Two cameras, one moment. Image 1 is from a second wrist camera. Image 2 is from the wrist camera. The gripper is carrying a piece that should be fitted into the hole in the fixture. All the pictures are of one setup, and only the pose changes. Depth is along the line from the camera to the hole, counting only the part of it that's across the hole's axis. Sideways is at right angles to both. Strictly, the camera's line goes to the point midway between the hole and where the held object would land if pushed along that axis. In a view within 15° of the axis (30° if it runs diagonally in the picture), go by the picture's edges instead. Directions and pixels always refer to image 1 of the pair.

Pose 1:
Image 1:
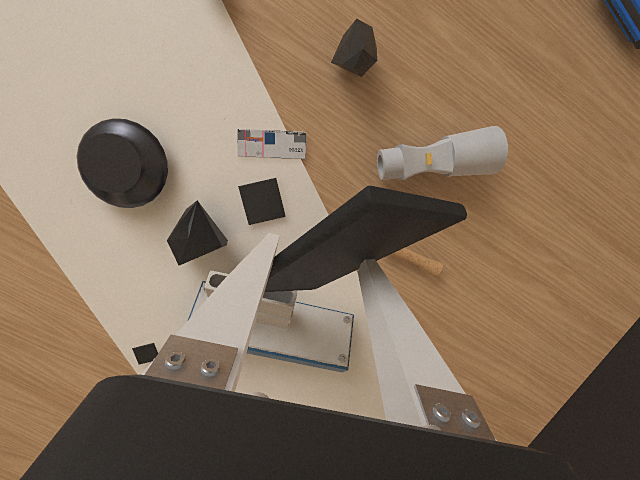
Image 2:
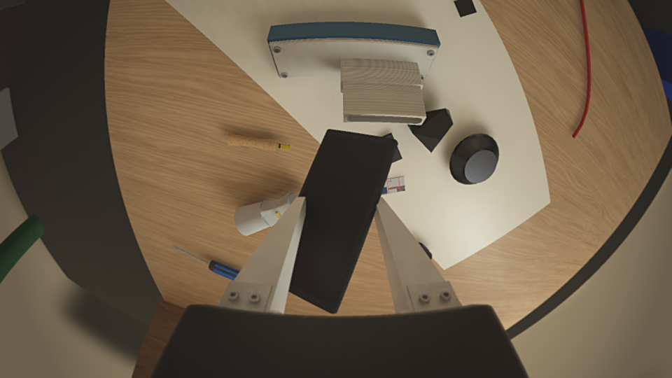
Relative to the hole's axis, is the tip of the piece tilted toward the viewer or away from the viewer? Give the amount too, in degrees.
away, 1°

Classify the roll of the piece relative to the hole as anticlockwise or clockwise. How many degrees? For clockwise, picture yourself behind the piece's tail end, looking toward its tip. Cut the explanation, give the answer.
anticlockwise, 22°

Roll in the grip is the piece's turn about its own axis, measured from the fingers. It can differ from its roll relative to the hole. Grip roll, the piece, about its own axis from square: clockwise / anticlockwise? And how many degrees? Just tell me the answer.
anticlockwise, 22°
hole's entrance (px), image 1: x=252, y=288
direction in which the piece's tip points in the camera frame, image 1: [-0.54, 0.37, 0.76]

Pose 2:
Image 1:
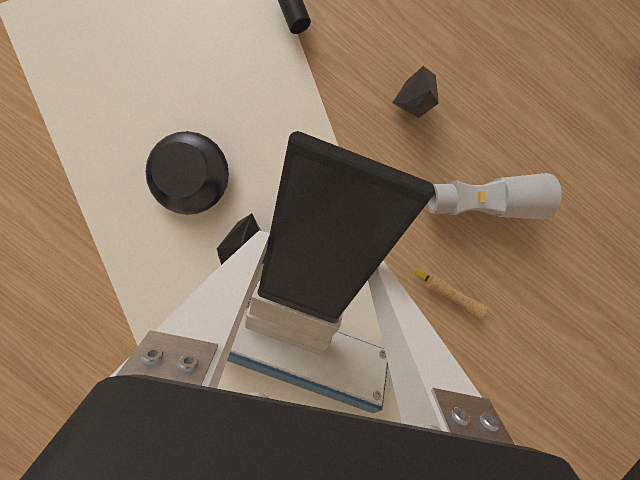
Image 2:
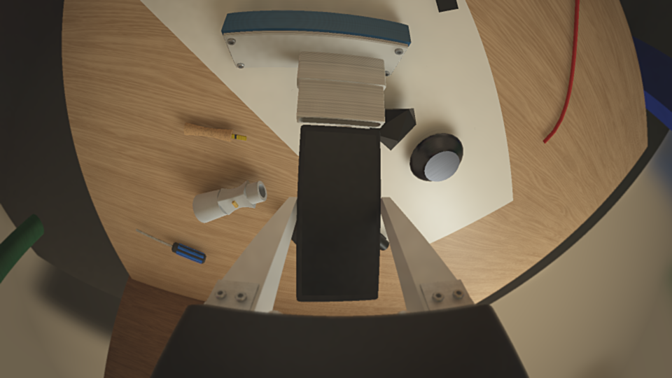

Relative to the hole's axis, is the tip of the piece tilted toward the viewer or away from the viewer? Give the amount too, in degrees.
0°

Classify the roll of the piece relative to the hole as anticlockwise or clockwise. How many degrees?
0°

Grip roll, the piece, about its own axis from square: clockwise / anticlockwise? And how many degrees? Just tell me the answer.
clockwise, 8°
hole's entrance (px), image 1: x=298, y=304
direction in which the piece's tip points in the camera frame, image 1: [-0.25, 0.57, 0.78]
